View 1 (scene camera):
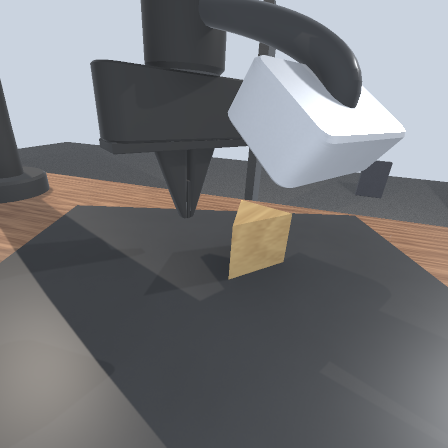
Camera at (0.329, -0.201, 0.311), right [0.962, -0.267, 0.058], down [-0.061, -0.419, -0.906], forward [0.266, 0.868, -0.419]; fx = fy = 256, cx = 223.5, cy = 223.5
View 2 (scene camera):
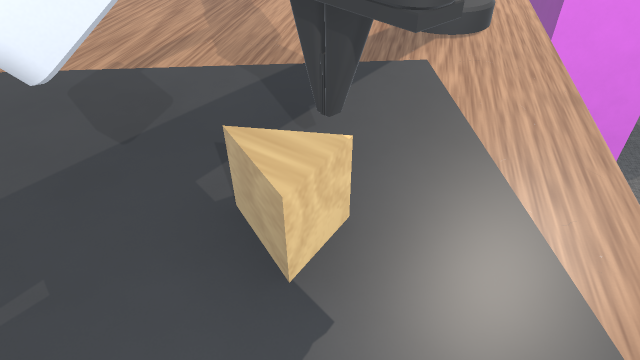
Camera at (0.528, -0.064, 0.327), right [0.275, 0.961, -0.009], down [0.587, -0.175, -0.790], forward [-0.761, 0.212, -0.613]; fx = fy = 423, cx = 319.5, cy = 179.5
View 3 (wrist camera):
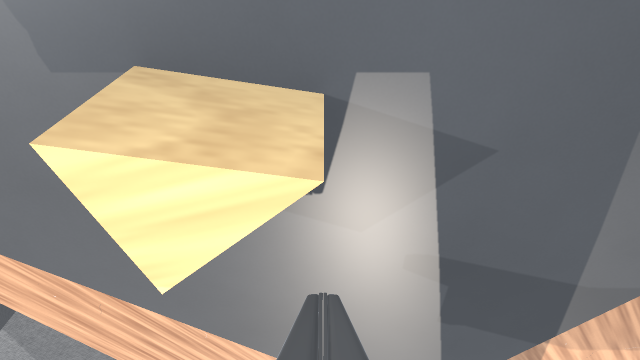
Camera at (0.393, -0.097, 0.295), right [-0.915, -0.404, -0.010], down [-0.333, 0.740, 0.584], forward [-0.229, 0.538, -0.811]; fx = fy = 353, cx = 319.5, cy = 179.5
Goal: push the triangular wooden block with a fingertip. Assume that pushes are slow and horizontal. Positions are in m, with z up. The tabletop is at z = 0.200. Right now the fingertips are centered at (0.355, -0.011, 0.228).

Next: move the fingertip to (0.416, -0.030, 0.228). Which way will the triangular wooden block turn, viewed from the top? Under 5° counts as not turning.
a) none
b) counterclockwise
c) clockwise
c
